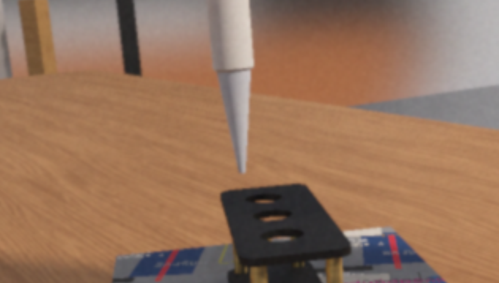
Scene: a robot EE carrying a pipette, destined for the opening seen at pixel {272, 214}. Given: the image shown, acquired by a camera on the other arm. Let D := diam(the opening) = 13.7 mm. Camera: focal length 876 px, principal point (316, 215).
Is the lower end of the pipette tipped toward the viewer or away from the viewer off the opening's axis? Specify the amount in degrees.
0 degrees

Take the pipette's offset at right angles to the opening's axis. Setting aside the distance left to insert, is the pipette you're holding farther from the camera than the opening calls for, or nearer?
Nearer

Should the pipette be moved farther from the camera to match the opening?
Yes
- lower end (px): (242, 172)
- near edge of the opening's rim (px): (272, 219)
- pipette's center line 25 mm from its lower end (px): (235, 93)
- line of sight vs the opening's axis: 76 degrees
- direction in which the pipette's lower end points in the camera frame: [0.06, 0.97, 0.25]
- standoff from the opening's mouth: 0.0188 m
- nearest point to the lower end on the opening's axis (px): (268, 160)
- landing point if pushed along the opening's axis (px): (246, 229)
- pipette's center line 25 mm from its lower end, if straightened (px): (235, 93)
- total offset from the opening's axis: 0.0184 m
